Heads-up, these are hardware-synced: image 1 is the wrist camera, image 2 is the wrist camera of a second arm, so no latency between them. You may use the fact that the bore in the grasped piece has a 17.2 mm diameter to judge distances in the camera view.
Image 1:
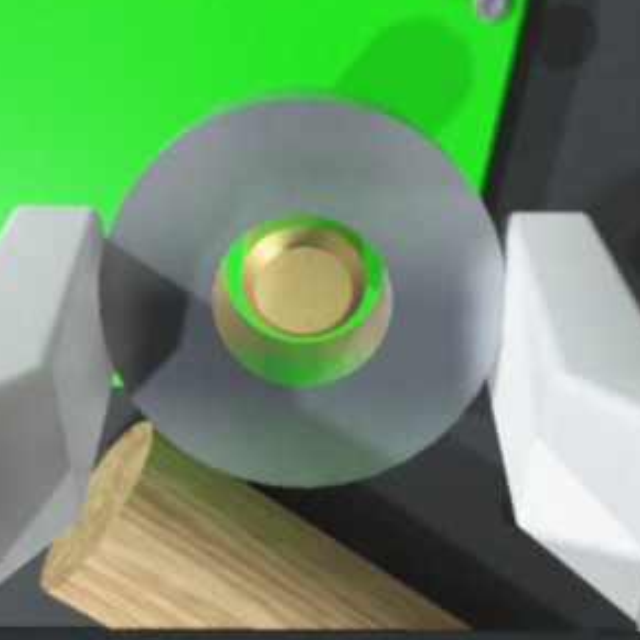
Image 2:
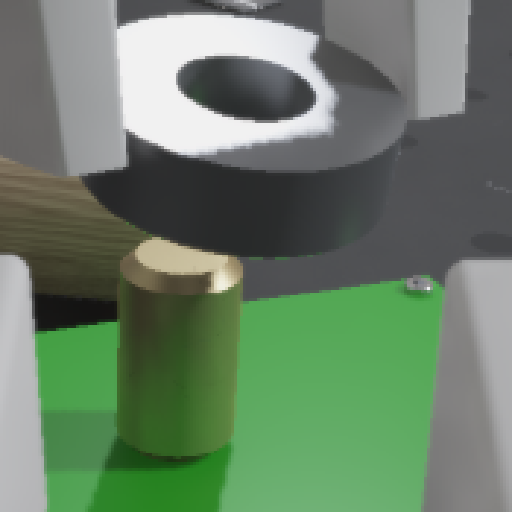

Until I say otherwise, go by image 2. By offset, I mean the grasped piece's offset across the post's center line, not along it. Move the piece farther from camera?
Yes
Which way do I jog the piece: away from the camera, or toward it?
away
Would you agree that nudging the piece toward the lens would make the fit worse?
Yes
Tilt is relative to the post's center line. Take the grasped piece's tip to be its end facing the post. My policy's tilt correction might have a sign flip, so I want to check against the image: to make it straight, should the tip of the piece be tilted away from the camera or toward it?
The tip should be tilted toward the camera.
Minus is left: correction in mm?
-5.9 mm
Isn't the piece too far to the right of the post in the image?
Yes
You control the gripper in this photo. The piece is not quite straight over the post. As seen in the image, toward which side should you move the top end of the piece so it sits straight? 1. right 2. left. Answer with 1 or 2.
2
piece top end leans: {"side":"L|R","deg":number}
{"side":"R","deg":6}
